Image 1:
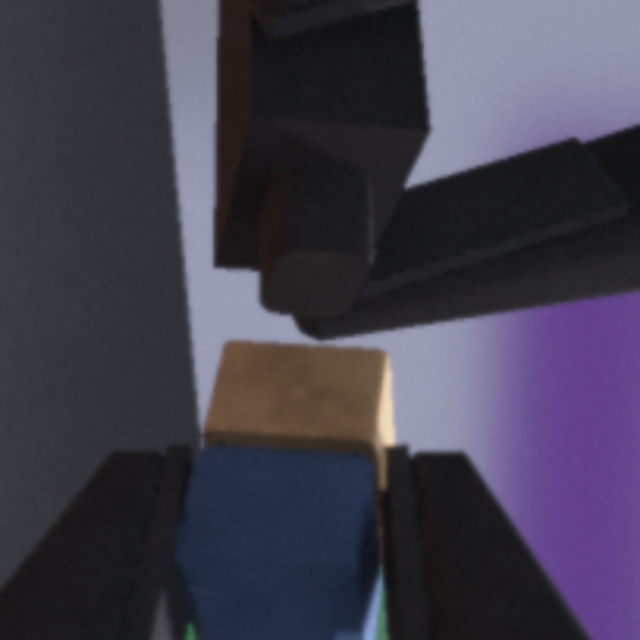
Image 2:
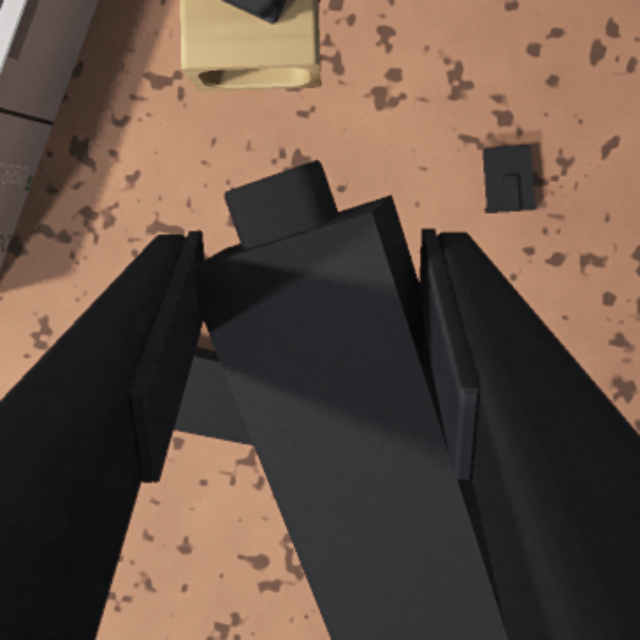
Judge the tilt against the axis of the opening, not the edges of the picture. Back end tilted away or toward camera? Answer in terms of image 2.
away
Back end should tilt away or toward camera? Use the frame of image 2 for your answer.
toward
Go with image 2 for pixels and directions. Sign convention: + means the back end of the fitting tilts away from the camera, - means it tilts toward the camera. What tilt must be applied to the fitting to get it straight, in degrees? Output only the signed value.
-7
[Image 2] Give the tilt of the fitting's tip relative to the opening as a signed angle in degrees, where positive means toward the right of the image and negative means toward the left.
-18°
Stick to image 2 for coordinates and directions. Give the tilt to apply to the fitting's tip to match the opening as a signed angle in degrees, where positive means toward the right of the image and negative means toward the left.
+18°
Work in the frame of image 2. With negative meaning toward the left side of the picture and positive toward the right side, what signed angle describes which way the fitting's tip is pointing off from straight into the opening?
-18°
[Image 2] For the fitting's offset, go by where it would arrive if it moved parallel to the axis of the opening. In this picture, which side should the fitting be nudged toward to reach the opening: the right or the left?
It should be nudged toward the left.
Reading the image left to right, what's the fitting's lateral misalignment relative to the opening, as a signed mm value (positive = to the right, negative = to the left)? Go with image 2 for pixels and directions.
+2.1 mm
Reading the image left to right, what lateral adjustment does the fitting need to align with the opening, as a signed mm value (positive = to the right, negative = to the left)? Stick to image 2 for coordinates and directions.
-2.1 mm
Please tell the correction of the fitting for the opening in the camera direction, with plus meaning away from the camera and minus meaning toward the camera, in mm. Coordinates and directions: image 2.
-1.7 mm
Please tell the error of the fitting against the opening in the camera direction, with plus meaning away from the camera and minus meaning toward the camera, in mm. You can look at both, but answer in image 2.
+1.7 mm
